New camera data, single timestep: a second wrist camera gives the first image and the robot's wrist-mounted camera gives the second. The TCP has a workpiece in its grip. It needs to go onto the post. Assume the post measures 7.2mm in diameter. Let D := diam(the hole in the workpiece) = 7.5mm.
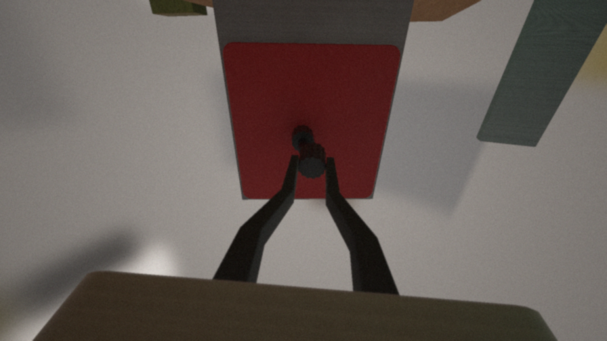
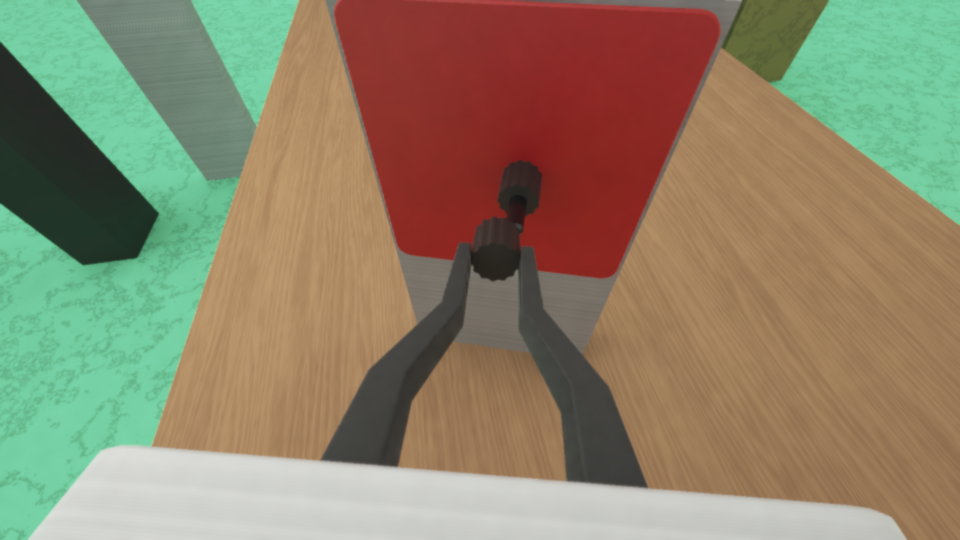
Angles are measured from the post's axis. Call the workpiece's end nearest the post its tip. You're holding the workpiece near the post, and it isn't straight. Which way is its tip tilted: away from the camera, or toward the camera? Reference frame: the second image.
away
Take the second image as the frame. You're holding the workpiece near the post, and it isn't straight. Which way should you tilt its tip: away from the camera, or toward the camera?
toward
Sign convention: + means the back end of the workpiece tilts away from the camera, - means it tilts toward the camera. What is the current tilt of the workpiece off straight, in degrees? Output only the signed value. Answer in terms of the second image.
-12
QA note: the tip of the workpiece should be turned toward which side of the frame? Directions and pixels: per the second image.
Right
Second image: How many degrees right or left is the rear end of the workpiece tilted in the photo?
5° right.
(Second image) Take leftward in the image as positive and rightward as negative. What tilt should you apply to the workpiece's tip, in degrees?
-5°
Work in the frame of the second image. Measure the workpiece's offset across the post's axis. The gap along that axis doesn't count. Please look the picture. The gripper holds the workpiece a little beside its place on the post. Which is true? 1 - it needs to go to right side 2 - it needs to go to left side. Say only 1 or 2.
1
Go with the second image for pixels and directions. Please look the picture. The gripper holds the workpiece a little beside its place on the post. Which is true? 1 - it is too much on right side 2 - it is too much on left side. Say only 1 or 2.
2
